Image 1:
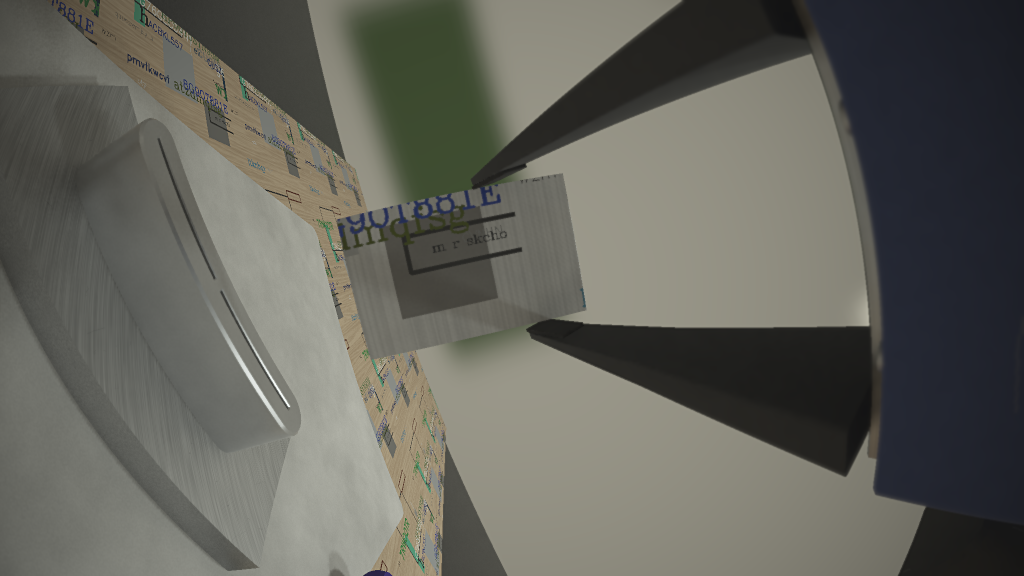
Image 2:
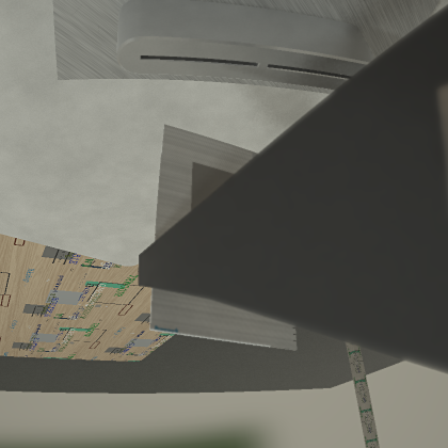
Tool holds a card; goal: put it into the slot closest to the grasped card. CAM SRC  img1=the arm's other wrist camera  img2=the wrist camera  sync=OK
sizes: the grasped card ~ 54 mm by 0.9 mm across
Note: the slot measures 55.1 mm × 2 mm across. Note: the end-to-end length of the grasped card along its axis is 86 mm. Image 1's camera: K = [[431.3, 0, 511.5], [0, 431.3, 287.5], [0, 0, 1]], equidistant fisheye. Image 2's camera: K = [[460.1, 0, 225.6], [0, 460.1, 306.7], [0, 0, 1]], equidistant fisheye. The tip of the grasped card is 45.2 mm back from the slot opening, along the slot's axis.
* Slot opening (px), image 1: (255, 353)
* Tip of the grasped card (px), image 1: (352, 291)
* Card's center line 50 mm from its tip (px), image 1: (483, 261)
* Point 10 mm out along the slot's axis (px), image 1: (276, 346)
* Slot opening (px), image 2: (200, 60)
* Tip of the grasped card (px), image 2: (224, 142)
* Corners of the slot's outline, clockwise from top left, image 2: (141, 56), (257, 63), (256, 66), (141, 59)
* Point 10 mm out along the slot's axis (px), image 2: (203, 73)
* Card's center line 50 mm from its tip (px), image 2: (226, 245)
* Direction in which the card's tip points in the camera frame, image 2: [-0.02, -0.93, 0.38]
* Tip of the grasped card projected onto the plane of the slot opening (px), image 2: (212, 74)
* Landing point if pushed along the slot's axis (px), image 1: (253, 328)

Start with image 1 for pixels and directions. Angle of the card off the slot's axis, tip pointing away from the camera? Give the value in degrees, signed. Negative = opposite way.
-2

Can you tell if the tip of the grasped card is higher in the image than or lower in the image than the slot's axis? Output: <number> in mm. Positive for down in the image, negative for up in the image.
-9.6

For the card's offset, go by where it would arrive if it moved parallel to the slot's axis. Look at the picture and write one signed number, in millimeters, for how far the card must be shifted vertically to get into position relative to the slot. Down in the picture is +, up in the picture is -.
+9.6 mm

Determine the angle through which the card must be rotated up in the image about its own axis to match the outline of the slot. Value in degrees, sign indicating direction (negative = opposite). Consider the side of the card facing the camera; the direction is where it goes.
-14

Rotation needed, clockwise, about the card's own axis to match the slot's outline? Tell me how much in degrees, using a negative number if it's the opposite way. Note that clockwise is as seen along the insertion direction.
-14

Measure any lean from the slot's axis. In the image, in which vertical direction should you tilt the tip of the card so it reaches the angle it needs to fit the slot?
Down

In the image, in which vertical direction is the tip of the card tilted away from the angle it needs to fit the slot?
Up

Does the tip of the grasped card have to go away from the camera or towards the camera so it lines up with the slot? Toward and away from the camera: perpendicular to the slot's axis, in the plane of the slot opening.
Towards

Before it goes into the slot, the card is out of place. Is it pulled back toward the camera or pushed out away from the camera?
Pushed out

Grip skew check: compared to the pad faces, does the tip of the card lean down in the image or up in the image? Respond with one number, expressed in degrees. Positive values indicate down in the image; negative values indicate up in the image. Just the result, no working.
-10

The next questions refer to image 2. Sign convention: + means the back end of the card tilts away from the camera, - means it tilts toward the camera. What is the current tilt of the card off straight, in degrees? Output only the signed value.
-2
